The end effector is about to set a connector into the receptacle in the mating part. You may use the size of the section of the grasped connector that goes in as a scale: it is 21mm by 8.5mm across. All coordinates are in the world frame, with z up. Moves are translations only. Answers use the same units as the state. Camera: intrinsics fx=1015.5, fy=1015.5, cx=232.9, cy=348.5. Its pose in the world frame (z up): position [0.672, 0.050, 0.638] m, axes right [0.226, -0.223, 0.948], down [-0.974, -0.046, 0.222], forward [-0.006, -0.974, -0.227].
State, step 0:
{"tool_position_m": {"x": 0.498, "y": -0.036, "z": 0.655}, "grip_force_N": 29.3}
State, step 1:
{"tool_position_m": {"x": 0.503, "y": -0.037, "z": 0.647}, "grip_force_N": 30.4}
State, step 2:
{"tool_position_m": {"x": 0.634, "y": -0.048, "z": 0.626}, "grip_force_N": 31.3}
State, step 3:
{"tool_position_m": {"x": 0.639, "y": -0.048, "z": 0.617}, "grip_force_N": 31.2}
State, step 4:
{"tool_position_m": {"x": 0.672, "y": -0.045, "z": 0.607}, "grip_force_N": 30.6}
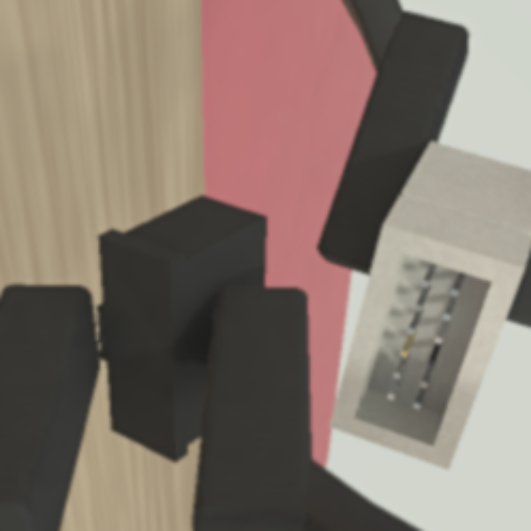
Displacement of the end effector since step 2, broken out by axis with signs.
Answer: {"x": 0.038, "y": 0.003, "z": -0.019}

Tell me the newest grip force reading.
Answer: 30.6 N

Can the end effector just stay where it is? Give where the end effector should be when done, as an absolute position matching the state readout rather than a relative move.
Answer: {"x": 0.672, "y": -0.045, "z": 0.607}

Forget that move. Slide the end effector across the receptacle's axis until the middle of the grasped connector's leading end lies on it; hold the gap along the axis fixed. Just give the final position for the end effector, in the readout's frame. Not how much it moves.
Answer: {"x": 0.669, "y": -0.046, "z": 0.627}
